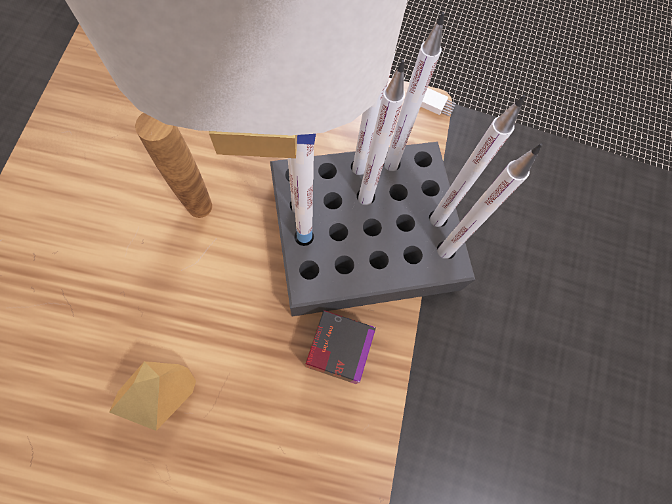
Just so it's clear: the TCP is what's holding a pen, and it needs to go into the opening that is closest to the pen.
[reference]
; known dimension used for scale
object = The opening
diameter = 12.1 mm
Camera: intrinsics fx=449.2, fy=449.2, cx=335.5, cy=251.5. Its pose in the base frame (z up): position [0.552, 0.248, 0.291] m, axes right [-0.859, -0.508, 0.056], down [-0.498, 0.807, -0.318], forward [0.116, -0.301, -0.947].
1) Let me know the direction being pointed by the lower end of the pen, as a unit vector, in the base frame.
[0.00, 0.00, -1.00]

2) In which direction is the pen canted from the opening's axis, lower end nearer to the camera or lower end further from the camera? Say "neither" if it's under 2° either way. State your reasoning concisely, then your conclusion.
If it were straight, the pen would be seen about 21° from end-on
It's seen about 21° from end-on
Its back end leans 21 - 21 = 0°
Answer: neither

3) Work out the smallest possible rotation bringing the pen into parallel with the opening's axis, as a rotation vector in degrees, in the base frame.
[0, 0, 0]
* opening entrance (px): (304, 236)
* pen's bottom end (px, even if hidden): (304, 236)
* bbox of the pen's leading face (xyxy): [298, 230, 310, 241]
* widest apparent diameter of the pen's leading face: 12 px
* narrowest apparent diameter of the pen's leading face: 11 px
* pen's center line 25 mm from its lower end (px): (304, 220)
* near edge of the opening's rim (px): (304, 245)
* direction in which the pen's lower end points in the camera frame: [-0.06, 0.32, 0.95]
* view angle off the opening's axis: 20°
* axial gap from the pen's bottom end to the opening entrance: 3.0 mm
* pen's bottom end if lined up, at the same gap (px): (304, 235)
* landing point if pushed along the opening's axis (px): (304, 237)
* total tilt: 0°
